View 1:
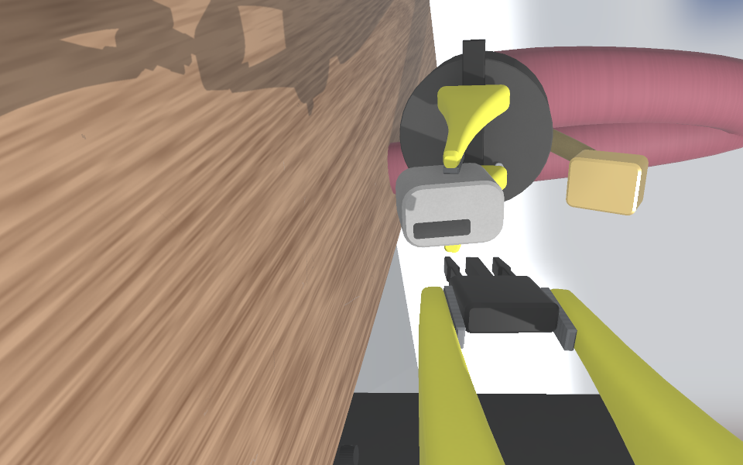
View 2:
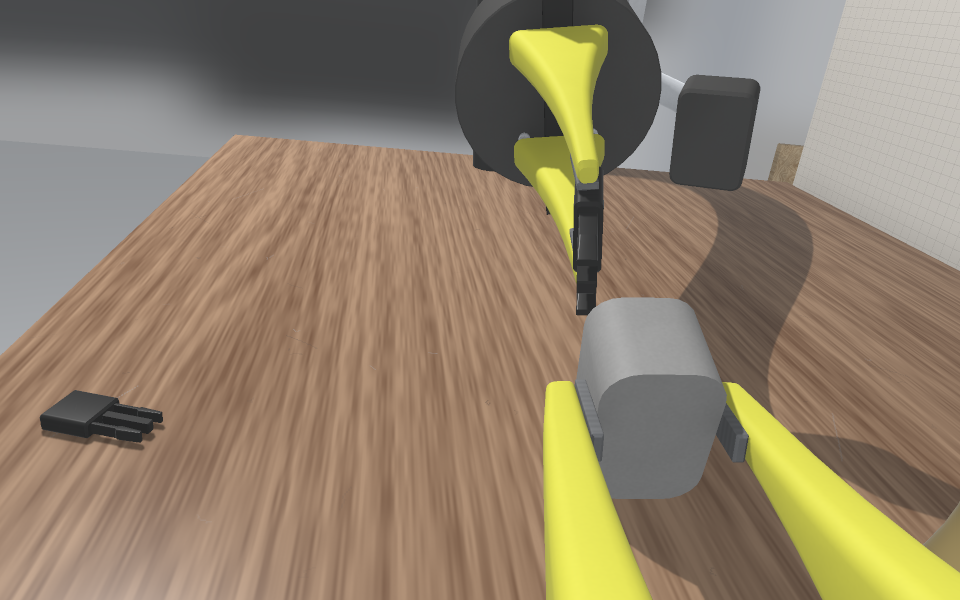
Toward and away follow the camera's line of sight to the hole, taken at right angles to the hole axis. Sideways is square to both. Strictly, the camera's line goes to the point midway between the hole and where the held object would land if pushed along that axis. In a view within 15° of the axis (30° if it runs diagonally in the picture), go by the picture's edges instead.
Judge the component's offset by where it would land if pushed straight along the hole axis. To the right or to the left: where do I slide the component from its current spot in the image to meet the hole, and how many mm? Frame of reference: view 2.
To the right, 1 mm

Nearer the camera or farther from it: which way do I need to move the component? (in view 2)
Farther from it.

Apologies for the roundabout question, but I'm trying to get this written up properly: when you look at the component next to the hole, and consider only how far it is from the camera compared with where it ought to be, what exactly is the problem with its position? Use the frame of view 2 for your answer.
It's too close to the camera

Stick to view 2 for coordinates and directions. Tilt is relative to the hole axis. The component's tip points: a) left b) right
a

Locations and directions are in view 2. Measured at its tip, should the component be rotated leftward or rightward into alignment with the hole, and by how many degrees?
Rightward, 8°
